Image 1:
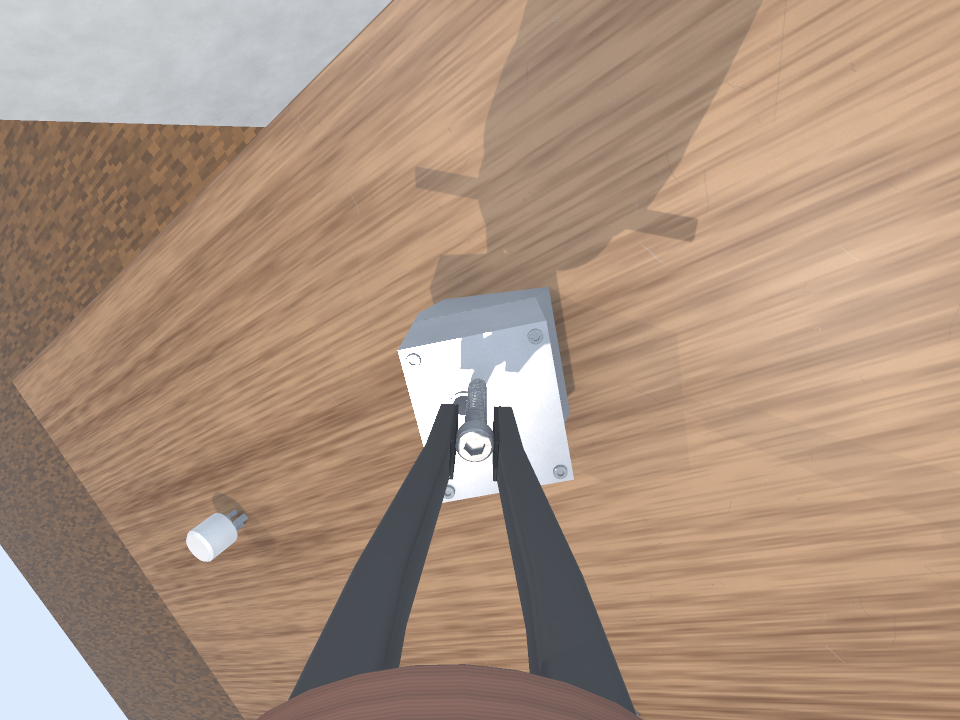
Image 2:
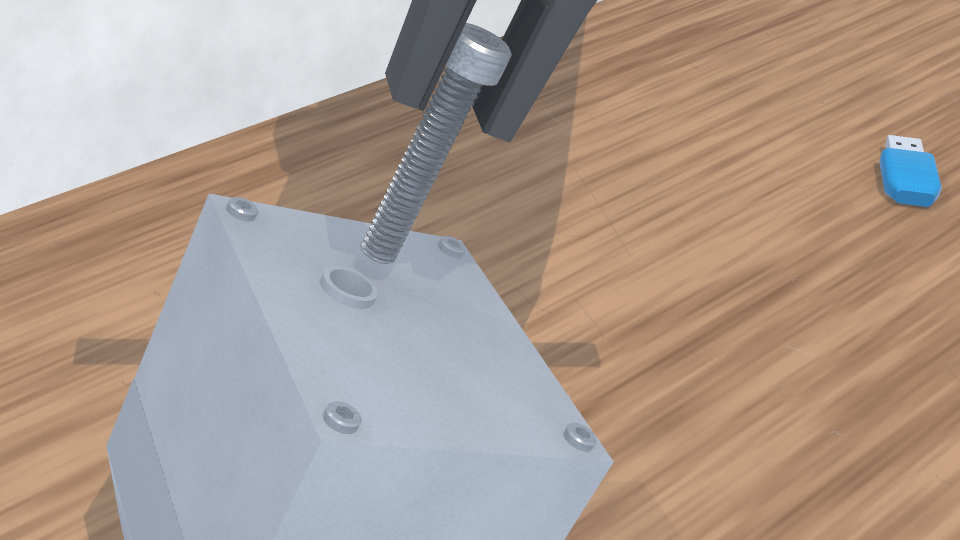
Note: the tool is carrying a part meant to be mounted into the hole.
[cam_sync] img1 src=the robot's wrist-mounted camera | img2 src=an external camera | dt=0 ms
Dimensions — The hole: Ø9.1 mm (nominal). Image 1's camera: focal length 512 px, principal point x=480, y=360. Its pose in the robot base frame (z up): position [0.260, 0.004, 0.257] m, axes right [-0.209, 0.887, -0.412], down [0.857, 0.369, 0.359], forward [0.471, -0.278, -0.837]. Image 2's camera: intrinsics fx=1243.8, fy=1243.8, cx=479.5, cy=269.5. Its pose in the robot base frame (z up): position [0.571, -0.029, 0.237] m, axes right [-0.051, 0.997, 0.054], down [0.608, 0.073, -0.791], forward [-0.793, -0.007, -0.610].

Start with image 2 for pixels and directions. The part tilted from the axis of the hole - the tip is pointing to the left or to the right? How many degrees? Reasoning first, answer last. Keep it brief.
Tip at x=377, y=253
50 mm back along its center line: x=482, y=39
If it were straight, that would be at x=482, y=36
The difference has a component of 1.8 px to the right
At about 5.38 px/mm, that's 1.8 / 5.38 = 0.3 mm
Its rear end leans asin(0.3 / 50) = 0° that way
Answer: 0 degrees
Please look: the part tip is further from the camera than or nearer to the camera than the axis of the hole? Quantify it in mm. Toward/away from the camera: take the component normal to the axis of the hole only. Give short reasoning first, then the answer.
Image 2: tip at x=377, y=253, hole at x=351, y=282
Image 1: tip at x=477, y=386, hole at x=463, y=405
Let g be the gap along the axis, d the offset away from image 2's camera, and s the offset to the right in image 2
s ≈ 2.2 mm
In image 2 it looks 7.8 mm out along the axis: 0.89 g + 0.46 d = 7.8
In image 1 it looks -8.3 mm out along the axis: 0.39 g - 0.89 d + 0.24 s = -8.3
Solving: g = 3.0 mm, d = 11.2 mm
Answer: 11.2 mm further
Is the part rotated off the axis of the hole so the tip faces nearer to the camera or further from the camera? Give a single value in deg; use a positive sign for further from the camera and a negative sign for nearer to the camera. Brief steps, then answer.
Tip at x=377, y=253
50 mm back along its center line: x=482, y=39
If it were straight, that would be at x=482, y=36
The difference has a component of 1.8 px nearer to the camera
At about 1.41 px/mm, that's 1.8 / 1.41 = 1.3 mm
Its rear end leans asin(1.3 / 50) = 1° that way, so its tip points further from the camera
Answer: 1
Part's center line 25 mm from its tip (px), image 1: x=476, y=412
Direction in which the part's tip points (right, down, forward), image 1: [0.01, -0.33, 0.94]
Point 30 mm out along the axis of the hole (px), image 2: x=412, y=154
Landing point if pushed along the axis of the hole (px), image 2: x=371, y=264
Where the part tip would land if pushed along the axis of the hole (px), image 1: x=477, y=384
